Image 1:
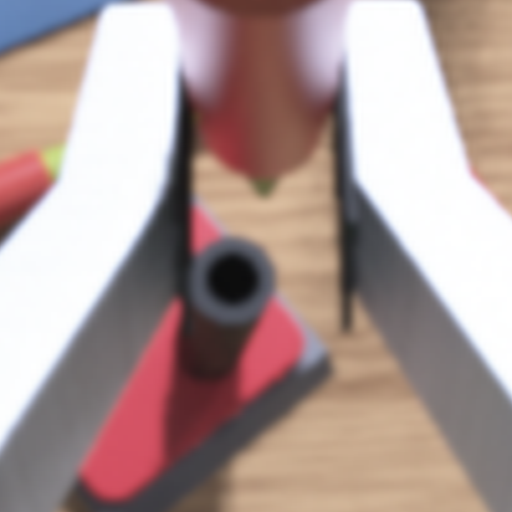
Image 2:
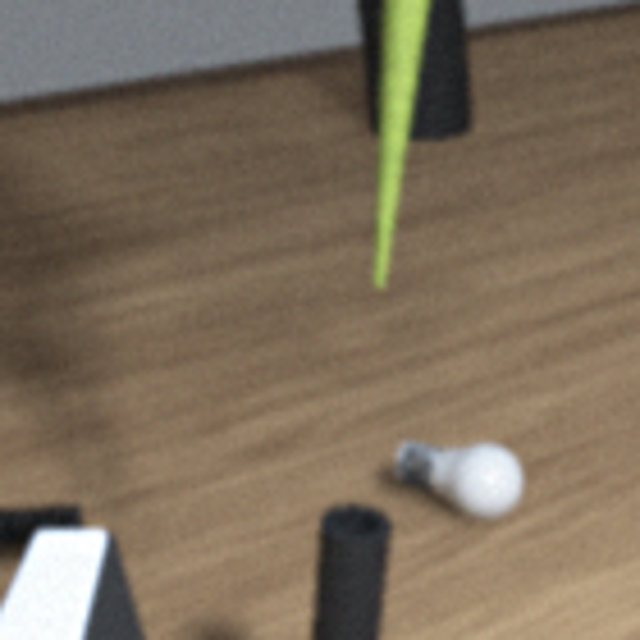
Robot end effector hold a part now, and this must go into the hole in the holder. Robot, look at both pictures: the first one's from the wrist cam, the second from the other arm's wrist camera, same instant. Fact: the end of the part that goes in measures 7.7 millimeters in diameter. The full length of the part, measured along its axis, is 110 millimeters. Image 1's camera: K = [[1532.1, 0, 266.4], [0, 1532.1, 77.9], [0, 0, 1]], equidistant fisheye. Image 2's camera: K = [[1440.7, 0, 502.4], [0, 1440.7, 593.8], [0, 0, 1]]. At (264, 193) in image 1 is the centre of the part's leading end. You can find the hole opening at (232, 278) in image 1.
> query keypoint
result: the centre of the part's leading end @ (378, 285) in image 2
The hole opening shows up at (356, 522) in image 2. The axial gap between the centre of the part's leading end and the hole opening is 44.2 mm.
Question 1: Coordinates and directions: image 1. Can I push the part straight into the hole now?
No. Tilt the part's back end 6 deg right and 9 deg toward the top of the picture, pivoting on its tip. Then push it straight in.
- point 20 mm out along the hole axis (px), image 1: (245, 244)
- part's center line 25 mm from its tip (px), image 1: (263, 164)
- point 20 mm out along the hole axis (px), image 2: (366, 421)
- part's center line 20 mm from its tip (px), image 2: (390, 156)
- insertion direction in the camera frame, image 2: [-0.14, 0.82, 0.55]
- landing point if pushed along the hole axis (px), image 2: (356, 522)
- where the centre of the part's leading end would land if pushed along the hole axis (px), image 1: (232, 279)
